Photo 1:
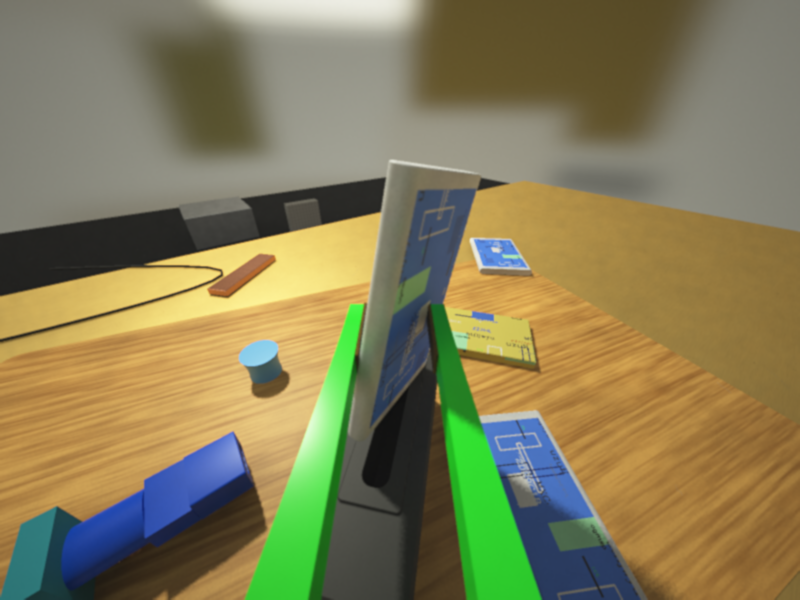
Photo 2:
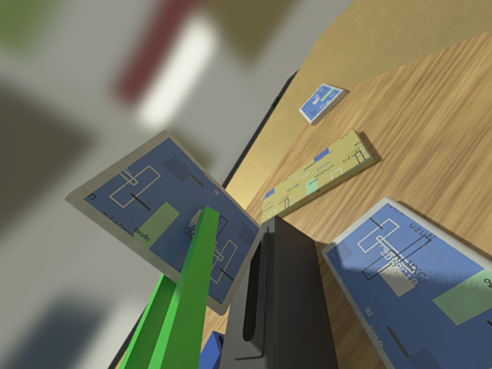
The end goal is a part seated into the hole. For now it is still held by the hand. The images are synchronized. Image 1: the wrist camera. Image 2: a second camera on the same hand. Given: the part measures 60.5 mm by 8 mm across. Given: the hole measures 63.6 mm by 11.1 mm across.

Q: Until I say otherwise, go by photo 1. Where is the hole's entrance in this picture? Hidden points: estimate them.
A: [391, 412]

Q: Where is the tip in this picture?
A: [393, 391]

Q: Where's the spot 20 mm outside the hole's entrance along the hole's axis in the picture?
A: [390, 384]

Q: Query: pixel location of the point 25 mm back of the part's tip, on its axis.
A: [403, 349]

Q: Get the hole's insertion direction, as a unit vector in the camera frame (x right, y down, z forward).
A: [0.00, 0.83, 0.56]

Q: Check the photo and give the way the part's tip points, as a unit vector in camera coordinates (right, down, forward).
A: [-0.18, 0.87, 0.46]

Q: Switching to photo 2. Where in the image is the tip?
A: [244, 266]

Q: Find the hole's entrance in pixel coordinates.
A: [253, 279]

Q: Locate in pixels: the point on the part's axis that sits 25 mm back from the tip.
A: [218, 243]

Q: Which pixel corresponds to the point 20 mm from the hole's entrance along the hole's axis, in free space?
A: [228, 267]

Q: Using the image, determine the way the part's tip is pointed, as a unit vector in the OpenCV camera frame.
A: [0.65, 0.71, 0.28]

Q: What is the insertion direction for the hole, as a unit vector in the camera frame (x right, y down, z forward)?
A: [0.78, 0.54, 0.30]

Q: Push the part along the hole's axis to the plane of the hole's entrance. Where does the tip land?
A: [254, 271]

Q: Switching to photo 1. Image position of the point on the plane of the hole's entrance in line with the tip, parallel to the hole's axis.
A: [393, 402]

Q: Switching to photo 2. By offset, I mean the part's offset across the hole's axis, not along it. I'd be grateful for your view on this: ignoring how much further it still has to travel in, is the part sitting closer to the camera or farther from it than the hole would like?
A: farther

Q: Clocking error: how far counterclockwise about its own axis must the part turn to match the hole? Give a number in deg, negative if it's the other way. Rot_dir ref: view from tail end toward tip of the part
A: 19

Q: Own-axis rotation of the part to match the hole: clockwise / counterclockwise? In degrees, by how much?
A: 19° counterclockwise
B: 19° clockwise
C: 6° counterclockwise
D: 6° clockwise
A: A

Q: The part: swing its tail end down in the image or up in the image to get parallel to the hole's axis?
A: Down

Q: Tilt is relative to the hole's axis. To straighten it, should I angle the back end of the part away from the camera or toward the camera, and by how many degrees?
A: Away from the camera, 4 degrees

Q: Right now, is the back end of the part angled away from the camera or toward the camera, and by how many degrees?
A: Toward the camera, 4 degrees

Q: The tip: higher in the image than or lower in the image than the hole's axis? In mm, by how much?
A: 4.6 mm higher

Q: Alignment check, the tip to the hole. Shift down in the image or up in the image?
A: Down

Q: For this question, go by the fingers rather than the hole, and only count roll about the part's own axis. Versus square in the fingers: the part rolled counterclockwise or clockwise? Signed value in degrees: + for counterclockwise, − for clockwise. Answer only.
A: -30

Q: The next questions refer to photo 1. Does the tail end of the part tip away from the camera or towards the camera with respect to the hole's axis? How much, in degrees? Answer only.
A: 6° away

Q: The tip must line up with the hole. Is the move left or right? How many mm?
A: 1.1 mm left

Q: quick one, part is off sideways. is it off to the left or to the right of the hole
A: to the right
